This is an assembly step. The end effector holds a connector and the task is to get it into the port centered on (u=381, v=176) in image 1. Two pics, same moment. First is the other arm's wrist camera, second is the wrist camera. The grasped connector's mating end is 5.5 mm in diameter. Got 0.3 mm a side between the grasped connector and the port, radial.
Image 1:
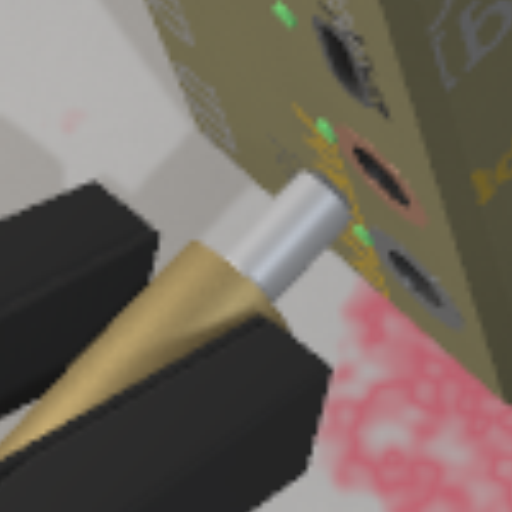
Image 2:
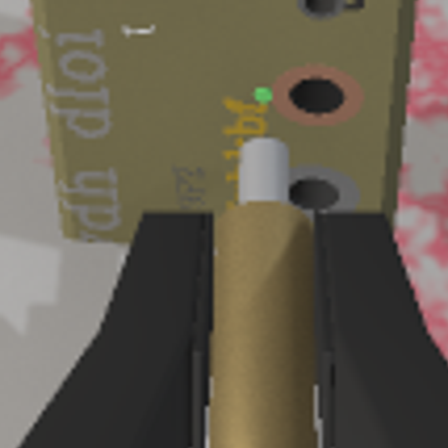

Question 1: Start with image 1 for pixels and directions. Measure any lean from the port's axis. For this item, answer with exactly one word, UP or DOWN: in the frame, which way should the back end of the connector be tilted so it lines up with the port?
UP
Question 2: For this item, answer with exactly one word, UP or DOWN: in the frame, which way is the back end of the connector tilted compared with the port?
DOWN
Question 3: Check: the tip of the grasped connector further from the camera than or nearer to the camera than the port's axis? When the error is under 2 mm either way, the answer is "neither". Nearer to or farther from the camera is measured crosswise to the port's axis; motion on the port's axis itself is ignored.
further
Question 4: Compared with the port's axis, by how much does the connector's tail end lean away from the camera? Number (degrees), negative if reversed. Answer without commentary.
0
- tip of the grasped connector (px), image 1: x=332, y=189
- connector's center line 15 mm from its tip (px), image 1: x=205, y=324
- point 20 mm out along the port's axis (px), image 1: x=194, y=348
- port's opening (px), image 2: x=317, y=96
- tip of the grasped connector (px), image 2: x=264, y=146
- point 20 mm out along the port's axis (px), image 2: x=308, y=247
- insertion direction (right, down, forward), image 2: [0.08, -0.70, 0.71]
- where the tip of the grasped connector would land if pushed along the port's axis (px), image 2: x=265, y=136
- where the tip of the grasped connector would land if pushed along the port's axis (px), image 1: x=346, y=176
